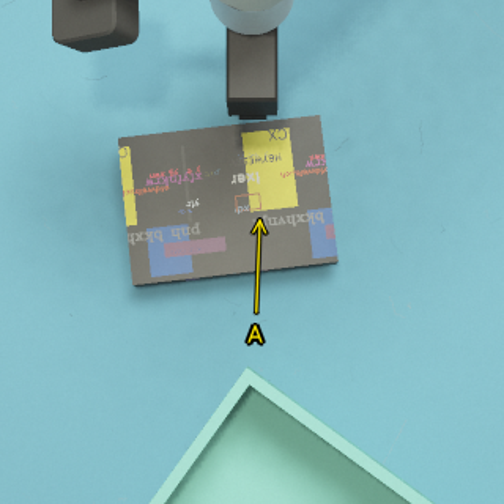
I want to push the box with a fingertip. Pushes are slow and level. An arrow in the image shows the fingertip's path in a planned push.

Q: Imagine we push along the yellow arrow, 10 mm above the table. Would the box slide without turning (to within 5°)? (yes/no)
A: no
